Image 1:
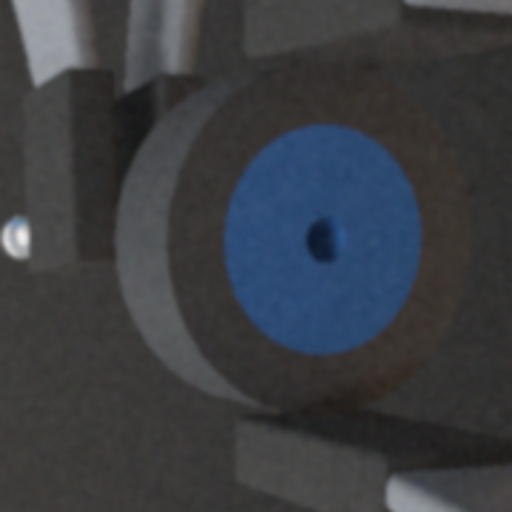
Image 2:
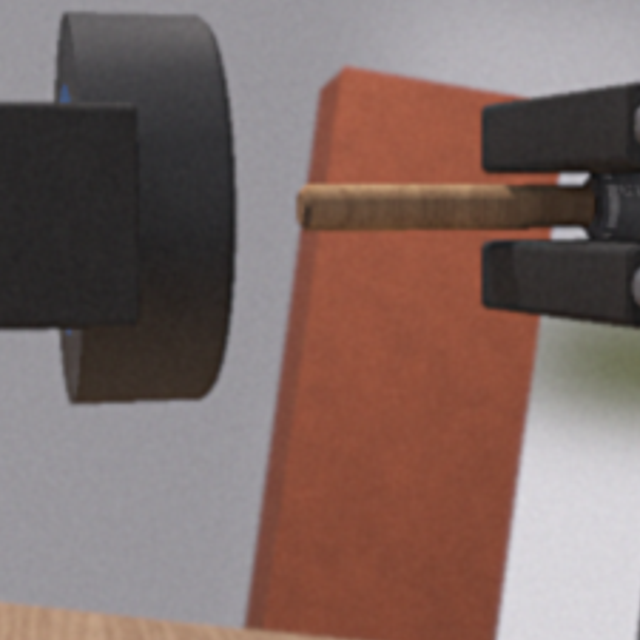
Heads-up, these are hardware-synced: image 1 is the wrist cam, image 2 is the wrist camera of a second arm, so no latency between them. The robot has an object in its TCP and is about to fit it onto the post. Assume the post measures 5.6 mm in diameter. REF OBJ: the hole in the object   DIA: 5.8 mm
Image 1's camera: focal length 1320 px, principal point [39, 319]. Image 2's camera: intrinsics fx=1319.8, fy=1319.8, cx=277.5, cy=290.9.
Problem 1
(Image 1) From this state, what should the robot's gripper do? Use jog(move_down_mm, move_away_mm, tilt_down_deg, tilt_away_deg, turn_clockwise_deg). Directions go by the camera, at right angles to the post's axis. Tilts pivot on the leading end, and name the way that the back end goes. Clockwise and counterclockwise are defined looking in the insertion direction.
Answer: jog(0.0, 0.0, 0, 0, 0)

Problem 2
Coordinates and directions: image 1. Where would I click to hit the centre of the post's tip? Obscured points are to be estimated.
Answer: [219, 239]

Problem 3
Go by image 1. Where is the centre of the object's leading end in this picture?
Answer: [261, 239]

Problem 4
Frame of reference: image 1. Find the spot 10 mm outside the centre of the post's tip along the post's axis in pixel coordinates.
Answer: [254, 239]

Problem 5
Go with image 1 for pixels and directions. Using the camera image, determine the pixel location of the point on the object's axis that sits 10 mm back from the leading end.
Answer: [301, 240]

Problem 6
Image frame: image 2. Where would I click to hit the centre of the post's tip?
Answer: [299, 208]

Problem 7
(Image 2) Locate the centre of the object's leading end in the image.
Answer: [200, 209]

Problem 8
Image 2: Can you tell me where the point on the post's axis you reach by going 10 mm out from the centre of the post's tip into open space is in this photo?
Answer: [216, 209]

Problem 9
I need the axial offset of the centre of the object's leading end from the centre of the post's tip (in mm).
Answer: 12

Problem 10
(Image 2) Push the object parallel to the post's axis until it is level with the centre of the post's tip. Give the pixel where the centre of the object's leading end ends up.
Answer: [299, 208]

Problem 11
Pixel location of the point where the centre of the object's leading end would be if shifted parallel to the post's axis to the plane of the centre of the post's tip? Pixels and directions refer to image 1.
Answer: [219, 239]
